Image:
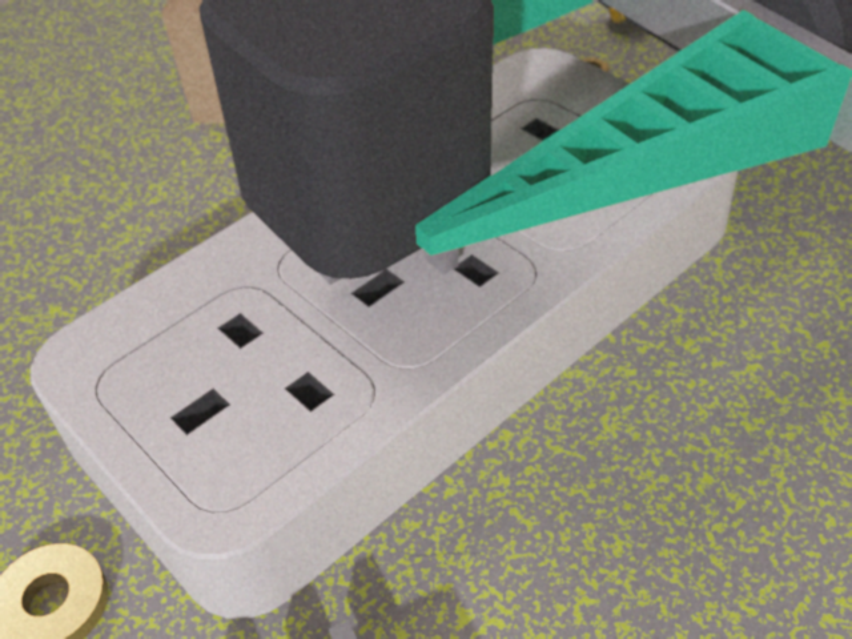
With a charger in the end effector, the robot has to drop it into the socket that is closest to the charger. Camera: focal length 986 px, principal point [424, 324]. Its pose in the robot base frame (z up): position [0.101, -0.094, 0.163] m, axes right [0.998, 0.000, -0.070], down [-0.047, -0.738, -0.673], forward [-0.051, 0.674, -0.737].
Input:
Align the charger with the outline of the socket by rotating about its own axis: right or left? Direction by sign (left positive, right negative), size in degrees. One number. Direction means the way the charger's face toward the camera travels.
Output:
-5
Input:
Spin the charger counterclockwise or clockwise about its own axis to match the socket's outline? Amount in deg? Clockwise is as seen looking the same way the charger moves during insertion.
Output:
5° counterclockwise
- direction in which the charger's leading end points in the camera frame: [0.04, 0.66, 0.75]
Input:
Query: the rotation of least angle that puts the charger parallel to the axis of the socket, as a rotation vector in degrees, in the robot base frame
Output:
[-1, -2, 0]
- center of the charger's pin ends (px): [371, 255]
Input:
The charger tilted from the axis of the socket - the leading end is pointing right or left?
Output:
left
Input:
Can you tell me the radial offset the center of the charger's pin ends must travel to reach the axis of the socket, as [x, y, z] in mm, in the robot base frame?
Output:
[6.6, -1.3, 0.0]
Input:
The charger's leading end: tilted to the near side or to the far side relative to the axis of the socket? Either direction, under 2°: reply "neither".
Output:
neither
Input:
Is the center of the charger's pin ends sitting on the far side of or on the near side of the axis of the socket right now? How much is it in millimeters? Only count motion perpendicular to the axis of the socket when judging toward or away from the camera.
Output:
2.1 mm to the far side
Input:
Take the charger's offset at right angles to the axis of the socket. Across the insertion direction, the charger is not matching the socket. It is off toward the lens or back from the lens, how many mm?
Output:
Back from the lens, 2.1 mm.
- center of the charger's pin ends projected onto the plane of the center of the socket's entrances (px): [373, 265]
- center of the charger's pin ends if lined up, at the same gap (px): [403, 258]
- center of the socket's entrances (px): [405, 268]
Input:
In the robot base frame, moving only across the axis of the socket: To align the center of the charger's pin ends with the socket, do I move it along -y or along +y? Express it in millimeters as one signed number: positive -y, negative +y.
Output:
1.3
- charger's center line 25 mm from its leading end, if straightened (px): [356, 158]
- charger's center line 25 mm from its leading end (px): [361, 159]
